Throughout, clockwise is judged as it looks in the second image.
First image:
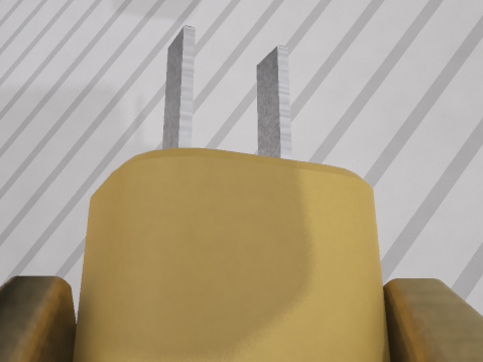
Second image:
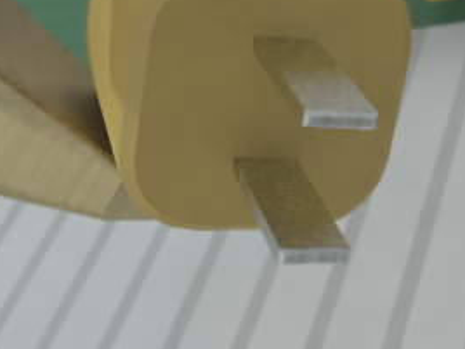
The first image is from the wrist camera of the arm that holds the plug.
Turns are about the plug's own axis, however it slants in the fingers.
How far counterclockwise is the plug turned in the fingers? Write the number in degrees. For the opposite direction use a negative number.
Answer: 22
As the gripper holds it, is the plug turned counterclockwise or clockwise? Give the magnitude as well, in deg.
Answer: Counterclockwise, 22°
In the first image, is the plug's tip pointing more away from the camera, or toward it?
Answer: Away
